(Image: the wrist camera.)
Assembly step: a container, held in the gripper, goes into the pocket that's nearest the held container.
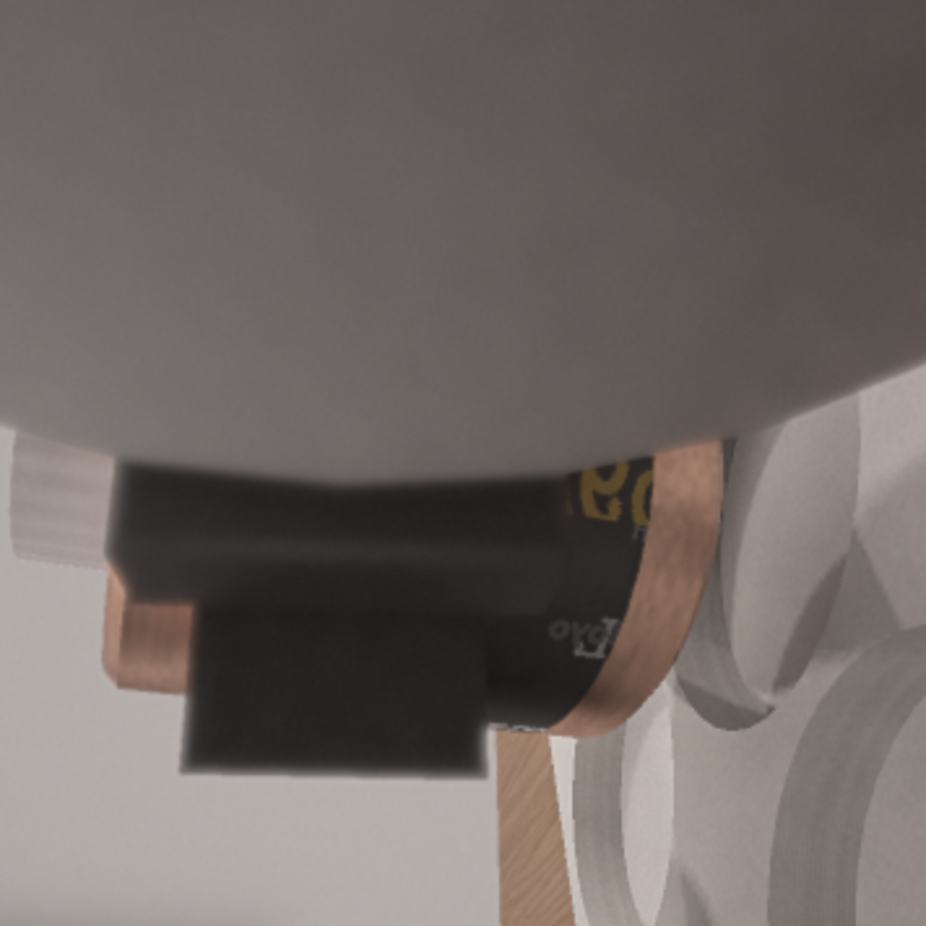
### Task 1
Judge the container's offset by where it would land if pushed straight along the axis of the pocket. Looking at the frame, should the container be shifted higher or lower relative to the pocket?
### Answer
Higher
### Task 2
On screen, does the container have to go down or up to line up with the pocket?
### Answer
Up
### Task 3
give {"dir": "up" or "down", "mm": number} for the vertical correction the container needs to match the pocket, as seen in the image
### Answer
{"dir": "up", "mm": 5.5}
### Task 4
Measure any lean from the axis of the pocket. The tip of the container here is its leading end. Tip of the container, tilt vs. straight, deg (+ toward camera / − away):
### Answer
-11°
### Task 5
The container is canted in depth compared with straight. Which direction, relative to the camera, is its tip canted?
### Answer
Away from the camera
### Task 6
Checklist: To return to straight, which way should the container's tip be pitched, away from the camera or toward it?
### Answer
The tip should be pitched 11° toward the camera.
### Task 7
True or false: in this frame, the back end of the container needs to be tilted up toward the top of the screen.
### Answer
False
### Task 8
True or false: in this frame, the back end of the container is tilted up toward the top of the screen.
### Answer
True
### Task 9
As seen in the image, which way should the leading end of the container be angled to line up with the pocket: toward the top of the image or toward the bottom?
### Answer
top
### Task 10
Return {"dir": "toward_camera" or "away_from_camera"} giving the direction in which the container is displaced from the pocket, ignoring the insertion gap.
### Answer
{"dir": "away_from_camera"}
